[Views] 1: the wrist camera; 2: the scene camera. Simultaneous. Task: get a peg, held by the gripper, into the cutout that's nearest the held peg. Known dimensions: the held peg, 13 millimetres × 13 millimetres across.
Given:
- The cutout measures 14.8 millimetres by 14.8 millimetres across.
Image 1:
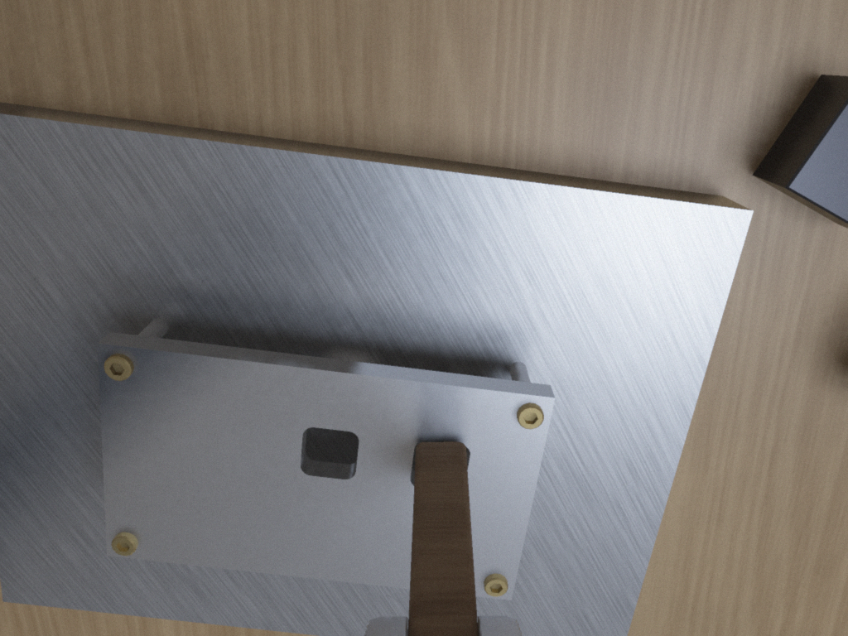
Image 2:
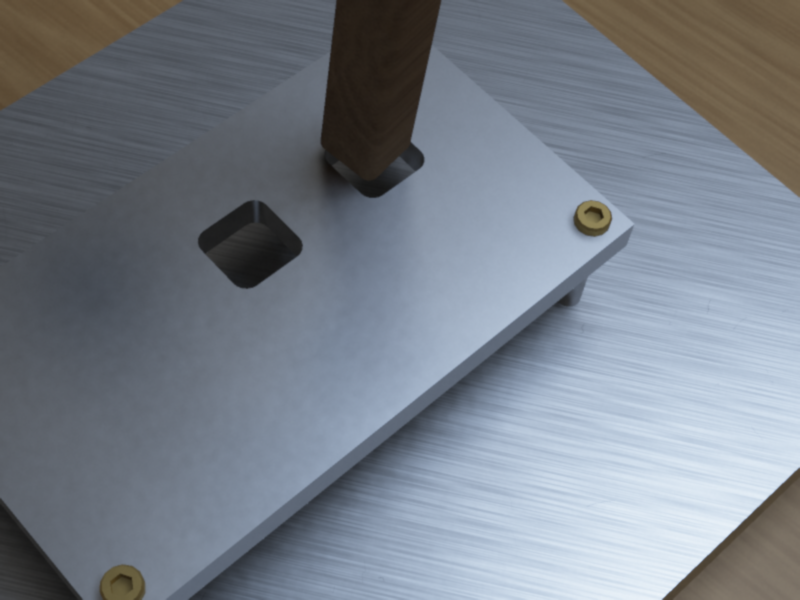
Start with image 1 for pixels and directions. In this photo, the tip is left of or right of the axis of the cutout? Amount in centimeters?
0.0 cm
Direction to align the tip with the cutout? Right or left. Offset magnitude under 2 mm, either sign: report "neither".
neither
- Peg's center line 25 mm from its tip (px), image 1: x=441, y=529
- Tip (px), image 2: x=365, y=141
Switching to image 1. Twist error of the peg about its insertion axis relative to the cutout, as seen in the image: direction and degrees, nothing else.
counterclockwise 8°
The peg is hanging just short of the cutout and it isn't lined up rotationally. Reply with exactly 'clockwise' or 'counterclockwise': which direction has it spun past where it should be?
counterclockwise
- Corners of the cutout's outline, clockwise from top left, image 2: x=317, y=152, x=377, y=111, x=431, y=160, x=371, y=203
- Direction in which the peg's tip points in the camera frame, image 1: [0.02, -0.43, 0.90]
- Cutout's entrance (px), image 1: x=440, y=466
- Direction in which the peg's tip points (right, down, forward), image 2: [-0.12, 0.45, 0.89]
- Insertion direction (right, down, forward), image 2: [-0.06, 0.50, 0.87]
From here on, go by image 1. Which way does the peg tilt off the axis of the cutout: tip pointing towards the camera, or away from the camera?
Towards
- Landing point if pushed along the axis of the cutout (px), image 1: x=441, y=458
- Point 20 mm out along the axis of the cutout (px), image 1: x=440, y=513
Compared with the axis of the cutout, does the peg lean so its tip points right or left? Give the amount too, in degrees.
0 deg
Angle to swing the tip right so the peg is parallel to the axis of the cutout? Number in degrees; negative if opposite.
0
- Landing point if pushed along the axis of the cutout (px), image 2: x=365, y=148
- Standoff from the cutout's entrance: 0.2 cm
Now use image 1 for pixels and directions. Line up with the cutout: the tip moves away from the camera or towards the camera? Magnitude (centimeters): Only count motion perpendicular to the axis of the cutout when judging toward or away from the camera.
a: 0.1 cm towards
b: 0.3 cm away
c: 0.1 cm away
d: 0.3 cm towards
b
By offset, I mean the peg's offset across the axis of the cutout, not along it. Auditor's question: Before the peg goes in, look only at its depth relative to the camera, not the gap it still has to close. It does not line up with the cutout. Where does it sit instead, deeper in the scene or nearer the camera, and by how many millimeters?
Nearer the camera, 3 mm
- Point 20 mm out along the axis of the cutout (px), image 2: x=379, y=88
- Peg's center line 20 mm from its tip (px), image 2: x=376, y=77
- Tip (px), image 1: x=441, y=462
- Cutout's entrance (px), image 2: x=374, y=156
